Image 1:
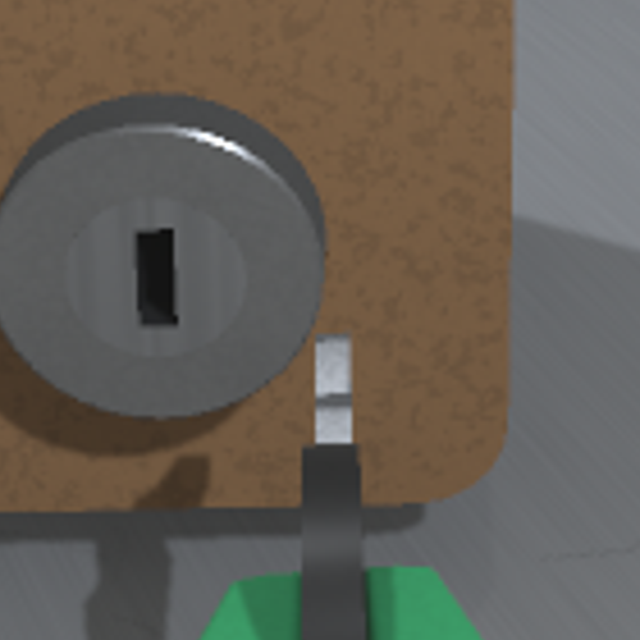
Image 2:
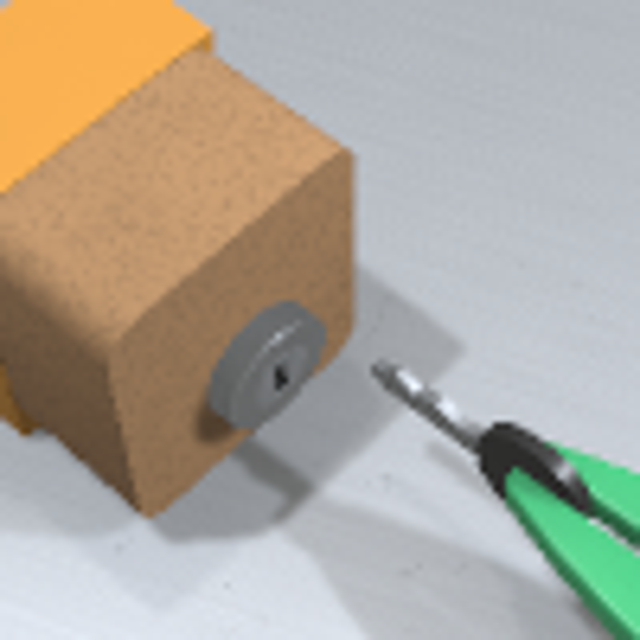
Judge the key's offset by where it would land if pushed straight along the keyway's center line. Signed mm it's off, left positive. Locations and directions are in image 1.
-14.0 mm
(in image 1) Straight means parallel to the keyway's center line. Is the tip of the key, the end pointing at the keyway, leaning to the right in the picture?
No
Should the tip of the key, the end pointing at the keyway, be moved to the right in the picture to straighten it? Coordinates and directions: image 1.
Yes
